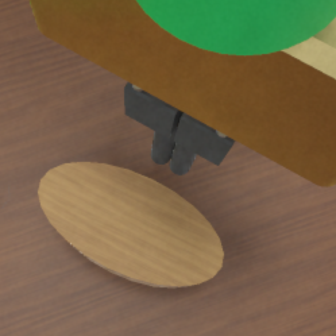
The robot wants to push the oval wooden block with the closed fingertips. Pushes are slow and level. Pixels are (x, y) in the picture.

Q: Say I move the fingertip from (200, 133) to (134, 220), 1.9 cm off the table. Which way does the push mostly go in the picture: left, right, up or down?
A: down

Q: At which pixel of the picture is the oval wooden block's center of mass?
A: (129, 228)

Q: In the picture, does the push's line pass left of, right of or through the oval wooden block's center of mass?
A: Through it

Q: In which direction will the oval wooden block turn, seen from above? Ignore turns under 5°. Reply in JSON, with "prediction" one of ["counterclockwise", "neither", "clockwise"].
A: {"prediction": "neither"}
